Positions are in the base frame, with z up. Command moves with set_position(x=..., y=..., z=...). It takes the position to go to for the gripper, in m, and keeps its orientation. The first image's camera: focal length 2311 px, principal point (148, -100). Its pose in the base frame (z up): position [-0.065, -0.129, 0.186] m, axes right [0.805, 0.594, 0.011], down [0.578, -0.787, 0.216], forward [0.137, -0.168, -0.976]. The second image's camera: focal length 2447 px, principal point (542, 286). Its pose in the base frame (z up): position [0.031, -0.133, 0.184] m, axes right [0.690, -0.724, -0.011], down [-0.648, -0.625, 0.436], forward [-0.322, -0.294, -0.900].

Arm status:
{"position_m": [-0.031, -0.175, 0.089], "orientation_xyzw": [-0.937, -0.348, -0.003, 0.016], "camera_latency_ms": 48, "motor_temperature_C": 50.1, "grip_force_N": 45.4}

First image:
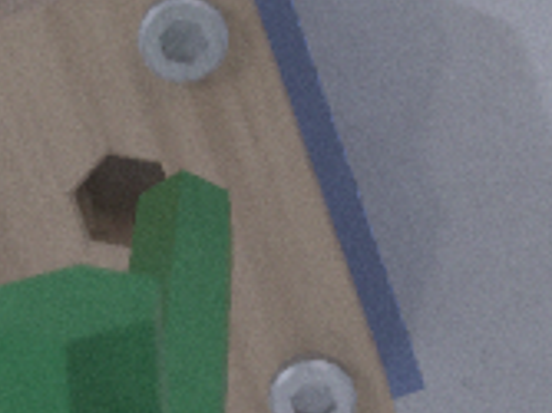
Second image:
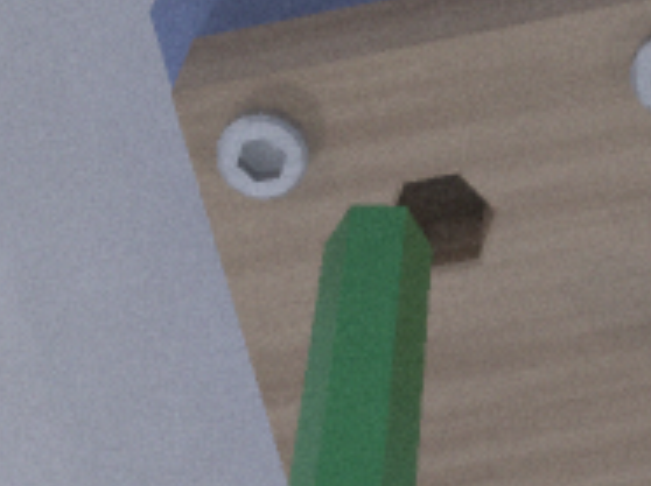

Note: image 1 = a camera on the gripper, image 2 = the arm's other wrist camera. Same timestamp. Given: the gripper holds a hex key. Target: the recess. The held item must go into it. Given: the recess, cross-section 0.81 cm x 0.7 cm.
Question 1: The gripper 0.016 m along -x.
set_position(x=-0.047, y=-0.175, z=0.089)

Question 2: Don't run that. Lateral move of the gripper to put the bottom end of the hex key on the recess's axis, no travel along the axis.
set_position(x=-0.032, y=-0.181, z=0.089)
